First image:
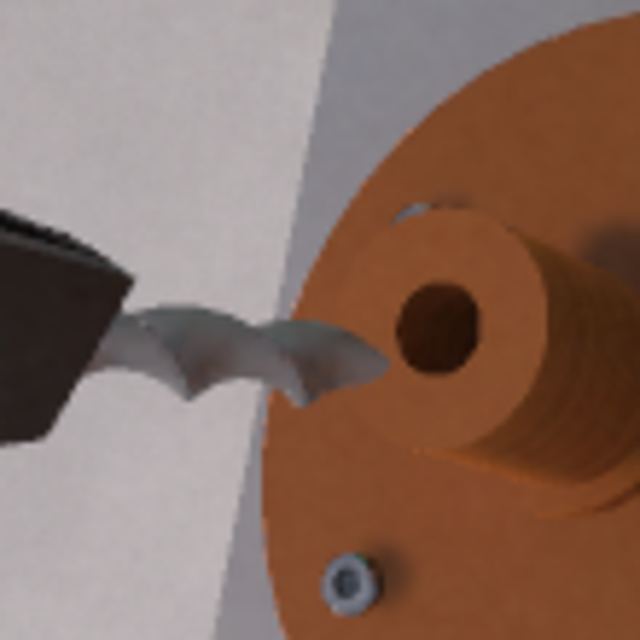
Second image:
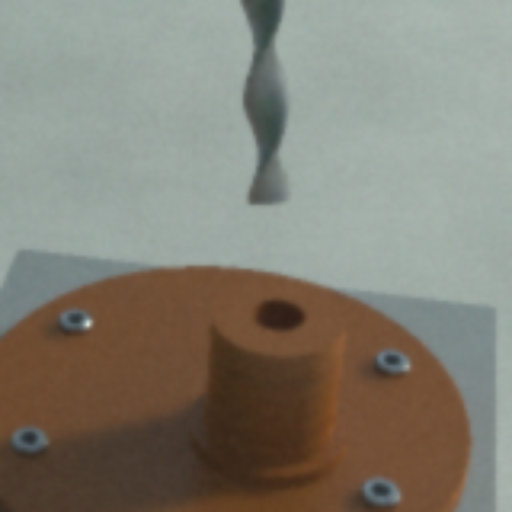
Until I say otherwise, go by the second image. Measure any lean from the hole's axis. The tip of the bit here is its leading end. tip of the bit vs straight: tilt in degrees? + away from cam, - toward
-8°
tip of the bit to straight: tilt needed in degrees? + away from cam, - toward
+8°
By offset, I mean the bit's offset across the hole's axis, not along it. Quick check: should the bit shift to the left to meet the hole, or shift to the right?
It should shift to the right.
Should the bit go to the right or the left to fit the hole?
It should go to the right.
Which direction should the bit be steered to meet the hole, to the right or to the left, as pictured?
It should be steered to the right.
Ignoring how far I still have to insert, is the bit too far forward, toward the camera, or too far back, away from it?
It's too far back.
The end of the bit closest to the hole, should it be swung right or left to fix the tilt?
It should be swung left.
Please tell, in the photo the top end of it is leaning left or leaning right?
left
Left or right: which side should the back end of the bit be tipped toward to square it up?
Right
